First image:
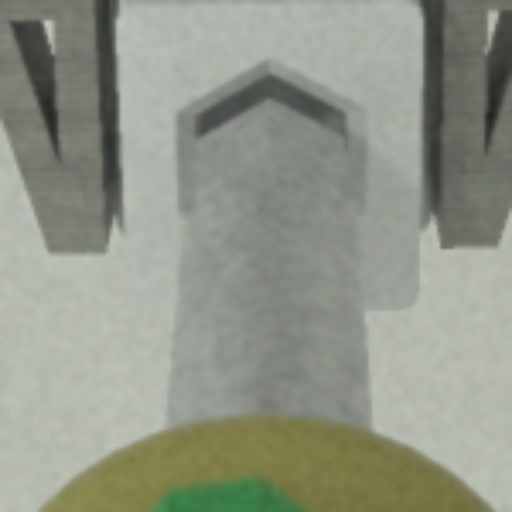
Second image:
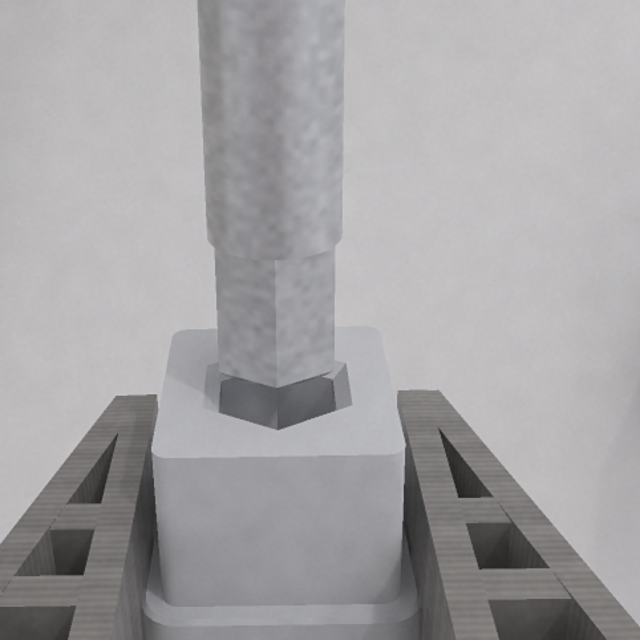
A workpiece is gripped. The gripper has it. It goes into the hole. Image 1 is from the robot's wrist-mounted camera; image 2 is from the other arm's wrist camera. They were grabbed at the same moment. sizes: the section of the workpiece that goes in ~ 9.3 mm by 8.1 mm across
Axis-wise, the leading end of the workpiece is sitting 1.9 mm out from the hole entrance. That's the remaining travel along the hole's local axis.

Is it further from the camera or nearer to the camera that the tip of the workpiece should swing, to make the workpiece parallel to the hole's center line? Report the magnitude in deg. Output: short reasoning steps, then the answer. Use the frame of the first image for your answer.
If it were straight, the workpiece would be seen about 21° from end-on
It's seen about 22° from end-on
Its rear end leans 22 - 21 = 1° further from the camera, so its tip points nearer to the camera
So: 1° further
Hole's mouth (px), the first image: x=271, y=162
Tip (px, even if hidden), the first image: x=271, y=174
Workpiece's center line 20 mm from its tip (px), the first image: x=269, y=327
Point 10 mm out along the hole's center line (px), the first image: x=271, y=231
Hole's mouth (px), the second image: x=276, y=384
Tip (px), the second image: x=276, y=362
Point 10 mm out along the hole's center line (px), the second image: x=274, y=258
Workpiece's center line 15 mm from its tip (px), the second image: x=273, y=164
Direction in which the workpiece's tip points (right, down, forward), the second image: [0.02, 0.93, 0.37]
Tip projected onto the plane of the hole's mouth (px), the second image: x=276, y=384
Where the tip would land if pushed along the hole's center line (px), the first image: x=271, y=162
